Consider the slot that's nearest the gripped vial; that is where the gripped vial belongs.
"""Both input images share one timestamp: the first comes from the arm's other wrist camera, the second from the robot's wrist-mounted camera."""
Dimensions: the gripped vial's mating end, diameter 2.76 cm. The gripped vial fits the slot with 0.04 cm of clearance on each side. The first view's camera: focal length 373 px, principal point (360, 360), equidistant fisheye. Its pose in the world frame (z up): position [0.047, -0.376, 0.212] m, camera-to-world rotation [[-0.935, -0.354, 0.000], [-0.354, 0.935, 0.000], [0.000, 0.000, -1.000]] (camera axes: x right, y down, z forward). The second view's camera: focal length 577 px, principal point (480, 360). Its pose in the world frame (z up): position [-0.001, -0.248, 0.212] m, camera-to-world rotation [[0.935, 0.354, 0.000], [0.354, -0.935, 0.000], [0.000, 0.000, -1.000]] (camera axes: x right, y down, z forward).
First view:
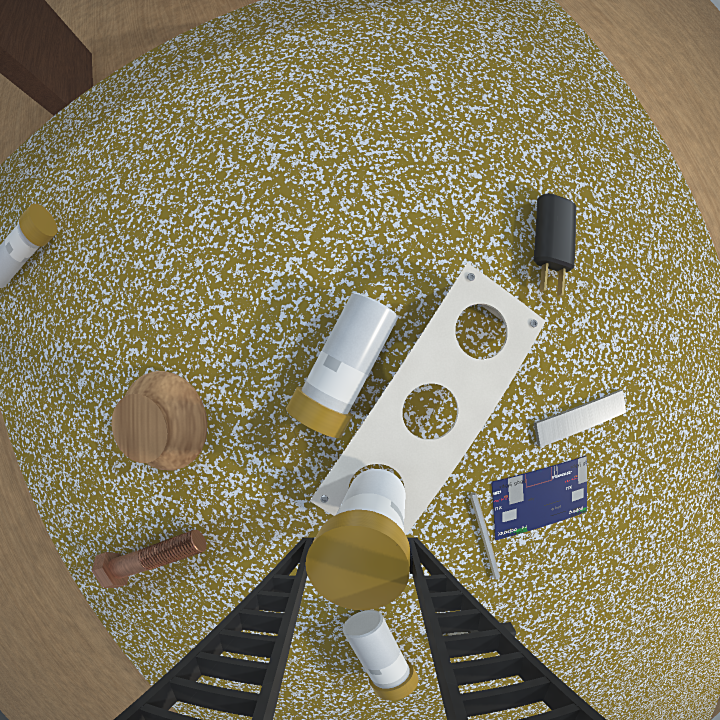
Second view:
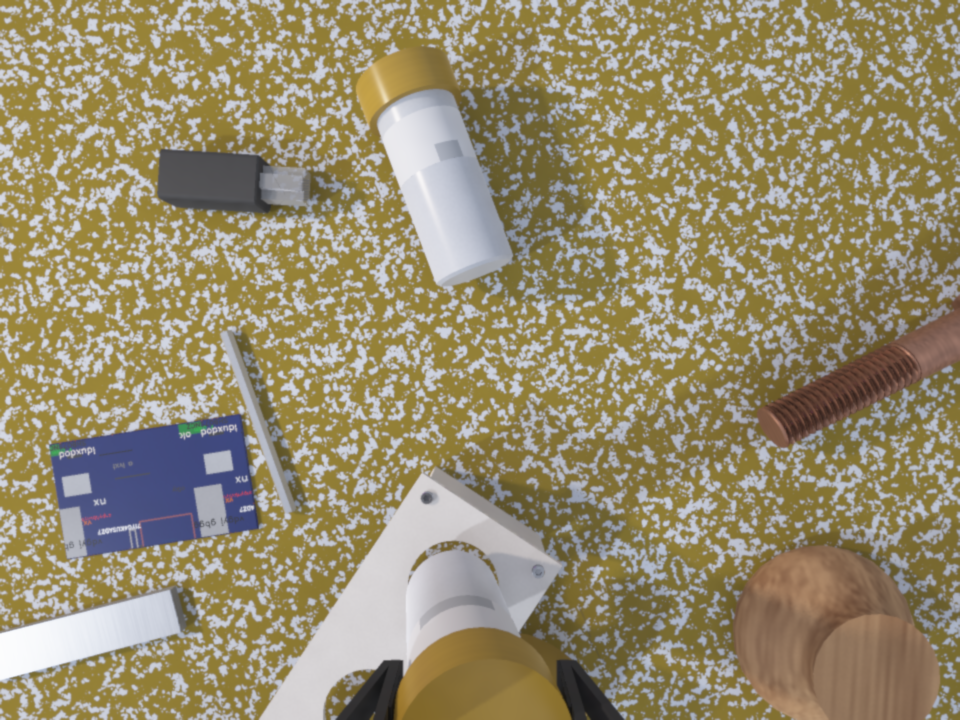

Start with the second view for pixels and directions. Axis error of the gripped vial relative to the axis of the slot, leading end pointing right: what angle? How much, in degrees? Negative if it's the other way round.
-8
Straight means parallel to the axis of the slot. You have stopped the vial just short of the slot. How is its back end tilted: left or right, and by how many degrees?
Right, 8°
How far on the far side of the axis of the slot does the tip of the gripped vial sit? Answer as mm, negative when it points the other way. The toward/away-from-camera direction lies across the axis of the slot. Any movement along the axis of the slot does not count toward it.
0
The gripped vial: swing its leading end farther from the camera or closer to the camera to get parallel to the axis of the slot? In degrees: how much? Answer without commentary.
closer, 1°
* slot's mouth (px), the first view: (376, 490)
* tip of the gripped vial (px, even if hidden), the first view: (377, 494)
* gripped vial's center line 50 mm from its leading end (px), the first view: (364, 541)
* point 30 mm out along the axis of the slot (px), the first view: (379, 513)
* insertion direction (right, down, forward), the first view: [0.00, 0.00, 1.00]
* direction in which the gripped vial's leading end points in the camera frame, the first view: [0.13, 0.00, 0.99]
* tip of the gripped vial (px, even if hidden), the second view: (452, 595)
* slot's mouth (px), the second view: (453, 586)
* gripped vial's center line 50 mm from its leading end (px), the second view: (472, 687)
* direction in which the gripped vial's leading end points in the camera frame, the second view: [-0.13, 0.00, 0.99]
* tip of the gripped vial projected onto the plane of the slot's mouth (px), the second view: (453, 586)
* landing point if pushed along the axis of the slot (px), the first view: (376, 490)
